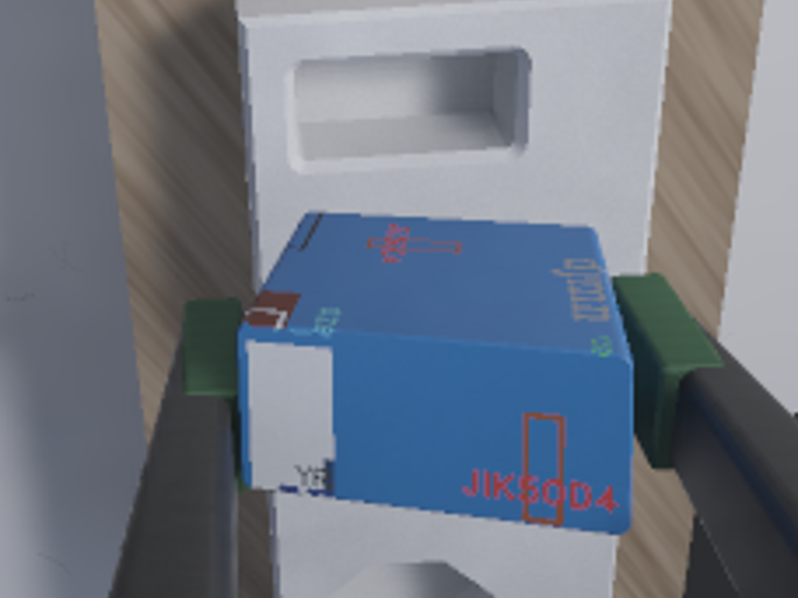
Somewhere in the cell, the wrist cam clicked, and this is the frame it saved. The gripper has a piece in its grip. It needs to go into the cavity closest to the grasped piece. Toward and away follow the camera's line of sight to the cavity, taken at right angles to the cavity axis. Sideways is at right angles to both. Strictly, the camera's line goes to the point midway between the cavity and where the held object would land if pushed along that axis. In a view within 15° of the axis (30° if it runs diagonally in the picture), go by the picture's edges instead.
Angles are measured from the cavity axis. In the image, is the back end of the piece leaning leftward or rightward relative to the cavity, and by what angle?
Leftward, 10°
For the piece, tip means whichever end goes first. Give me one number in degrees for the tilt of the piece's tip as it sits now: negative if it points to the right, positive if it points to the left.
-10°
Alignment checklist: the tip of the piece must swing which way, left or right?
left
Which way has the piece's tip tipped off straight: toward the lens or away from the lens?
Away from the lens, by 19°.
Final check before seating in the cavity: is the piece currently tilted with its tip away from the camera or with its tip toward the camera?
It is tilted with its tip 19° away from the camera.
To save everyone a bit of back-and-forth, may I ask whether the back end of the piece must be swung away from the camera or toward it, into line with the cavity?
Away
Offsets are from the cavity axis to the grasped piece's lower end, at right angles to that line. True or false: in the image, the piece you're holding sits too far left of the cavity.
True
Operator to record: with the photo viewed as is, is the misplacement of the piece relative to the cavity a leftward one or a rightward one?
Leftward
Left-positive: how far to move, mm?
-4.3 mm
